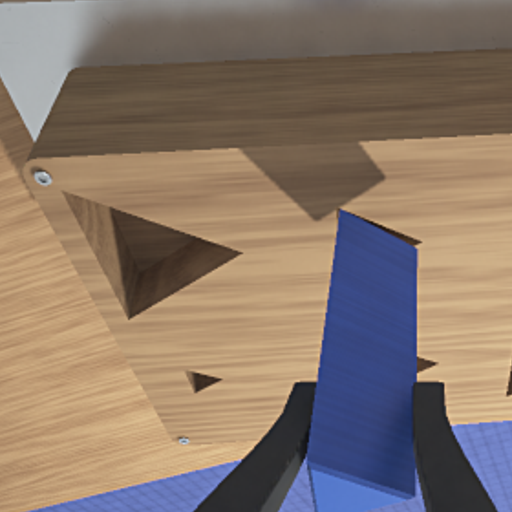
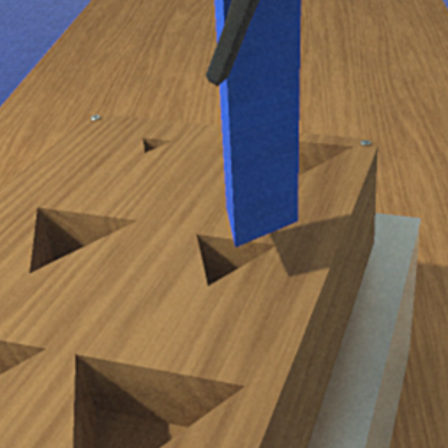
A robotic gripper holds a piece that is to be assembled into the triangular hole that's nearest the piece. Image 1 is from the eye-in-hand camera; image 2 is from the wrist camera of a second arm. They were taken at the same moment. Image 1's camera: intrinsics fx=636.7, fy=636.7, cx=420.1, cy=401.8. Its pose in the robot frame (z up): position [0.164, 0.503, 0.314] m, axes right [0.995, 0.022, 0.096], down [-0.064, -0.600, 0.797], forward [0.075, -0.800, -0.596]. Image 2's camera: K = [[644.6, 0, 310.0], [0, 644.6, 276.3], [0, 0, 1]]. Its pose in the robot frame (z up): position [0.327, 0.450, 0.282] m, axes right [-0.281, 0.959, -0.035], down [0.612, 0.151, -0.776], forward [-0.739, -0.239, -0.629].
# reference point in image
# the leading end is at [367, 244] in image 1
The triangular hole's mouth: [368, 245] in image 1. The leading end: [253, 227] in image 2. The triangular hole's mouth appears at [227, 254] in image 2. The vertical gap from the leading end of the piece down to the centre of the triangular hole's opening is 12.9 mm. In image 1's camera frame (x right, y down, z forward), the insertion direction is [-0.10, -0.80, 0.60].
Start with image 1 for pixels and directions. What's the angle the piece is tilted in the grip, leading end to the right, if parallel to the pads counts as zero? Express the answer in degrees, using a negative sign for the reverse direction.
0

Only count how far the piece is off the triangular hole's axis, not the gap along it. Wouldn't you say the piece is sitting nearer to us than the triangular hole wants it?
Yes

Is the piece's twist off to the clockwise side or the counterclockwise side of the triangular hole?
clockwise

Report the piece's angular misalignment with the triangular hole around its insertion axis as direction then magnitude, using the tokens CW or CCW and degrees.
CW 3

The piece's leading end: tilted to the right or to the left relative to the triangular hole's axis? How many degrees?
Right, 6°

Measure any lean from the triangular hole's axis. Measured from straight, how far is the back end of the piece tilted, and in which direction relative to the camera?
2°, toward the camera

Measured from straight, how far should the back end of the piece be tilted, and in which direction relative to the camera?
2°, away from the camera
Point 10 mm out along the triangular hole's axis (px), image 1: [369, 265]
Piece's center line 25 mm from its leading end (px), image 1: [362, 301]
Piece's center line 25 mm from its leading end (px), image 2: [251, 156]
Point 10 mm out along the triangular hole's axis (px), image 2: [224, 230]
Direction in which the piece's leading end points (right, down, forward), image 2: [-0.02, 0.83, 0.56]
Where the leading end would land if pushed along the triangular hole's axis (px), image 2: [256, 258]
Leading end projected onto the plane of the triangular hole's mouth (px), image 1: [365, 217]
